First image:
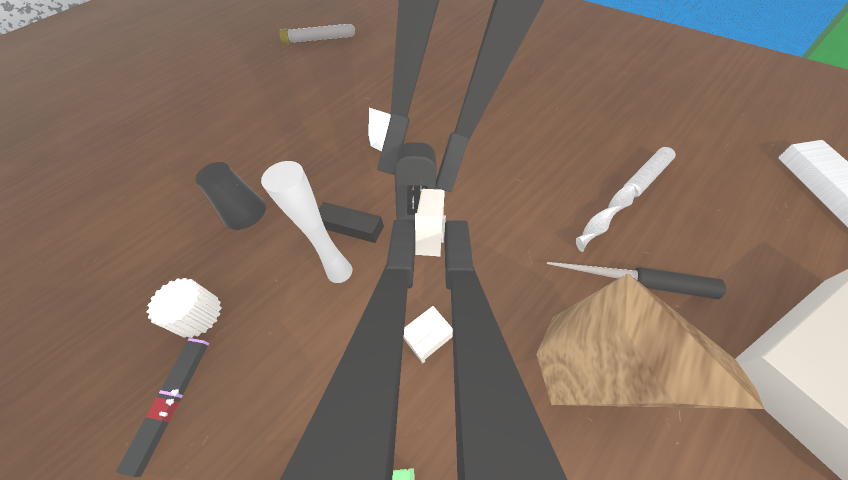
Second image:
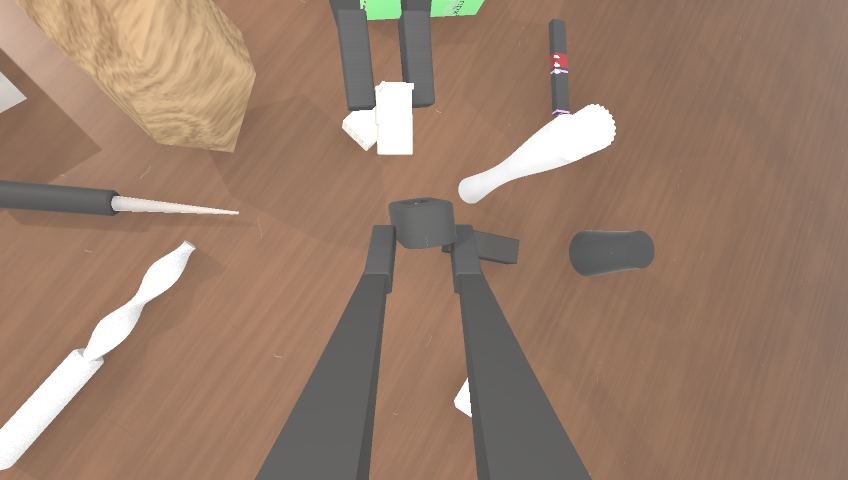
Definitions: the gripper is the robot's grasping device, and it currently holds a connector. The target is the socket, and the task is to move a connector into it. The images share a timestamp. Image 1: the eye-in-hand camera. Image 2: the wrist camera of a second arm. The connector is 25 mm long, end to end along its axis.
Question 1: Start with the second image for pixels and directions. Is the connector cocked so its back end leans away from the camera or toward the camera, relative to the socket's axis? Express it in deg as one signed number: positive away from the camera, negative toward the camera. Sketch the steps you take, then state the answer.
Leading end at (394, 154)
20 mm back along its center line: (392, 100)
If it were straight, that would be at (387, 101)
The difference has a component of 0.7 px toward the camera
At about 0.53 px/mm, that's 0.7 / 0.53 = 1.3 mm
Its back end leans asin(1.3 / 20) = 4° that way, so its leading end points away from the camera
Answer: -4

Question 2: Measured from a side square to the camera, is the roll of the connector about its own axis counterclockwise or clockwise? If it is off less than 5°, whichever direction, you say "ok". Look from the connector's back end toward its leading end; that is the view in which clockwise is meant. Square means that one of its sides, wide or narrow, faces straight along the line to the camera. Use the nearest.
Counterclockwise

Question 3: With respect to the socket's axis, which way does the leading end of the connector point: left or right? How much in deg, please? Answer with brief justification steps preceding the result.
Leading end at (394, 154)
20 mm back along its center line: (392, 100)
If it were straight, that would be at (387, 101)
The difference has a component of 6.0 px right
At about 2.58 px/mm, that's 6.0 / 2.58 = 2.3 mm
Its back end leans asin(2.3 / 20) = 7° that way, so its leading end points left
Answer: Left, 7°

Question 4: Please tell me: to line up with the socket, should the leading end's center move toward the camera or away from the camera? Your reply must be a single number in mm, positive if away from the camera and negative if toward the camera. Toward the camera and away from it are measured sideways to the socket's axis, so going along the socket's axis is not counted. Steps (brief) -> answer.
The second image: leading end at (394, 154), socket at (413, 202)
The first image: leading end at (432, 206), socket at (416, 200)
Let g be the gap along the axis, d the offset away from the second image's camera, and s the offset to the right in the second image
s ≈ -5.5 mm
In the second image it looks 19.8 mm out along the axis: 1.0 g + 0.09 d = 19.8
In the first image it looks 2.8 mm out along the axis: 0.58 g + 0.8 d - 0.15 s = 2.8
Solving: g = 20.9 mm, d = -12.7 mm
Answer: 12.7

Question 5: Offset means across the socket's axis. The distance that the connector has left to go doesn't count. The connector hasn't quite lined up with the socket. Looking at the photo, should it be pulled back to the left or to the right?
It should be pulled back to the right.
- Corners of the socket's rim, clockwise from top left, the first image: (406, 185), (427, 185), (426, 215), (406, 214)
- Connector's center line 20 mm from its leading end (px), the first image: (429, 230)
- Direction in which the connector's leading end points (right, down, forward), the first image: [0.10, -0.62, 0.78]
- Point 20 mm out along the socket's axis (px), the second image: (407, 156)
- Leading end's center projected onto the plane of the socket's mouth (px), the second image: (401, 206)
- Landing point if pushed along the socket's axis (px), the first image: (431, 183)

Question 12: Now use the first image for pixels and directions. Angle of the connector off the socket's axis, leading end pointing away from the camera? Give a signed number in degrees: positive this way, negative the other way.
5

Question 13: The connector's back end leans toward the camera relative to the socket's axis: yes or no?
Yes
